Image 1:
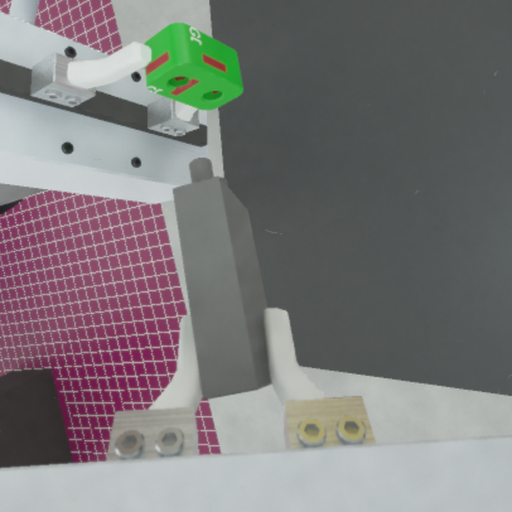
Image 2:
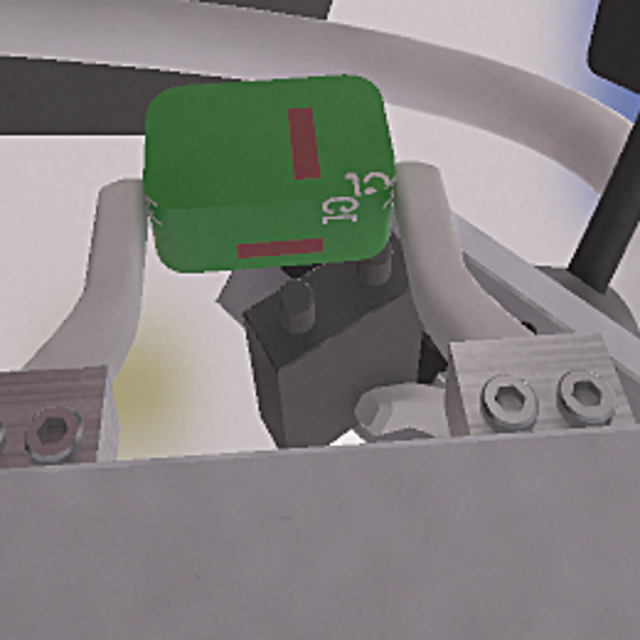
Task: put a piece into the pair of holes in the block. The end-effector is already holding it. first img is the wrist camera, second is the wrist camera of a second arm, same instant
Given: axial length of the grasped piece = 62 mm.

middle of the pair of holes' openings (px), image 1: (196, 90)

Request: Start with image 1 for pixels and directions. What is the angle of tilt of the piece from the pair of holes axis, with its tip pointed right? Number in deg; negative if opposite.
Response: -1

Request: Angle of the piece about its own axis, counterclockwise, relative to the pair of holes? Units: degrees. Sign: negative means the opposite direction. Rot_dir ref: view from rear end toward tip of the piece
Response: -26

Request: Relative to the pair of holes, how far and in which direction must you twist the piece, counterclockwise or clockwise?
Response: Twist it 26° counterclockwise.
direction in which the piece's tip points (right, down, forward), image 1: [-0.18, -0.92, 0.36]
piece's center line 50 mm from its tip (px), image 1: (238, 340)
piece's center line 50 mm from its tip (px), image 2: (338, 380)
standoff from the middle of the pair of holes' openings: 36.7 mm

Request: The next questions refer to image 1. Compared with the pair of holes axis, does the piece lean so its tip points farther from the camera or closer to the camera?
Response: farther

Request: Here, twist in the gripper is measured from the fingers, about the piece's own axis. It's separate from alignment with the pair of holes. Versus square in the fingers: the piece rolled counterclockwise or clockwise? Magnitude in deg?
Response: counterclockwise, 14°
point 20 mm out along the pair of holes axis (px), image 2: (273, 277)
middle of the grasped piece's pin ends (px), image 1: (208, 171)
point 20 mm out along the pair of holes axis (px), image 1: (204, 141)
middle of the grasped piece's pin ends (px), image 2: (335, 270)
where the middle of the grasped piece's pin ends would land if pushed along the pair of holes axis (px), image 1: (193, 67)
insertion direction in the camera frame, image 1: [-0.16, -0.94, 0.30]
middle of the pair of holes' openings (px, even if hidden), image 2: (270, 206)

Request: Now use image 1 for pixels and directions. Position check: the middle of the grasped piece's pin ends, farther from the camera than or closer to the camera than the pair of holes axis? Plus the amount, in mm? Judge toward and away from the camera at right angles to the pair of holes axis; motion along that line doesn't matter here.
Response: closer, 15.3 mm
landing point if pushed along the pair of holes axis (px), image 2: (338, 146)
